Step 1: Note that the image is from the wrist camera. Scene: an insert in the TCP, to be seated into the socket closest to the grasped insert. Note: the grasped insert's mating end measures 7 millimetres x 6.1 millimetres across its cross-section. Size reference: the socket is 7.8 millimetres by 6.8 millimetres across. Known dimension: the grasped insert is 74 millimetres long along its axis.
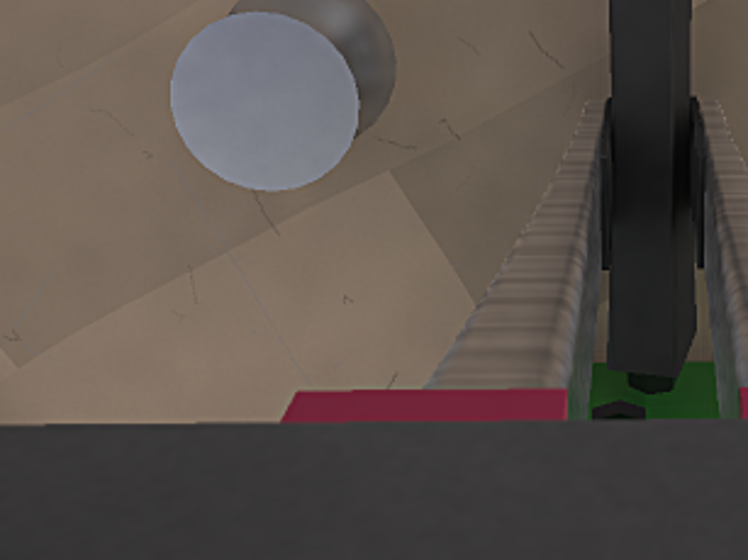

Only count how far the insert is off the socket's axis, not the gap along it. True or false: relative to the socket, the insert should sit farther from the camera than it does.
False
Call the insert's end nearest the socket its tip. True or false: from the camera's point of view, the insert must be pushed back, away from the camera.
False
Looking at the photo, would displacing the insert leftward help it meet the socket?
Yes
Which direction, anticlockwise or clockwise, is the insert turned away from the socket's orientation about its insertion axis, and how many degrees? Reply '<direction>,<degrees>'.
clockwise,13
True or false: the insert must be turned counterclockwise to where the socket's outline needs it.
True
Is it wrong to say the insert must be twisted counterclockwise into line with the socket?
No
